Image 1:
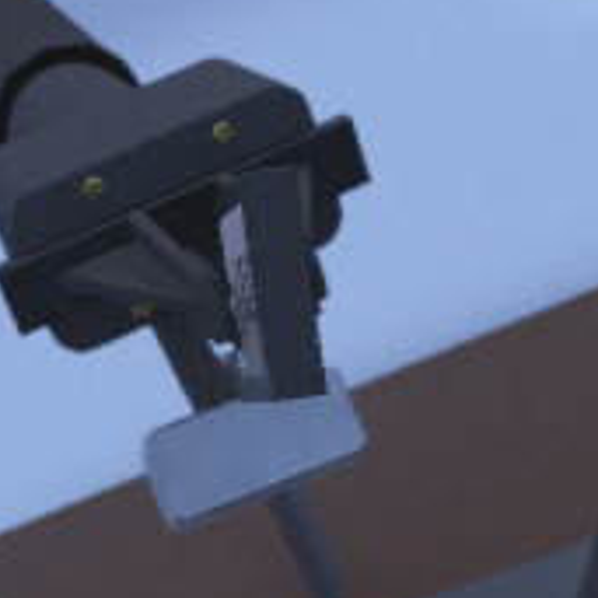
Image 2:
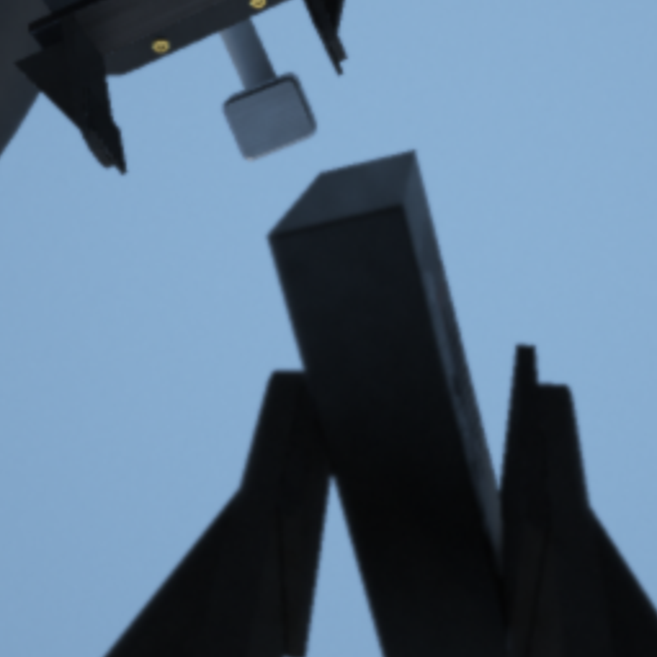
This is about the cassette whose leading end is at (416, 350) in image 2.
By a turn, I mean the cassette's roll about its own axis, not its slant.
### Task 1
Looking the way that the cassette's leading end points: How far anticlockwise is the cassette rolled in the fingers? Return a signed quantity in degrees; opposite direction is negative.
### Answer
16.6
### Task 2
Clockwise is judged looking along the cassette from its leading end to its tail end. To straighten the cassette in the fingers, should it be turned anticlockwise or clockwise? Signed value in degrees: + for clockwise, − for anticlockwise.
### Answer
-16.6
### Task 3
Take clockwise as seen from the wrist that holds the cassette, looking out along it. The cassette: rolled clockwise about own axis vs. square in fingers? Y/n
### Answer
no
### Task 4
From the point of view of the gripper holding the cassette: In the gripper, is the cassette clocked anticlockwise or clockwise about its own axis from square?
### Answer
anticlockwise
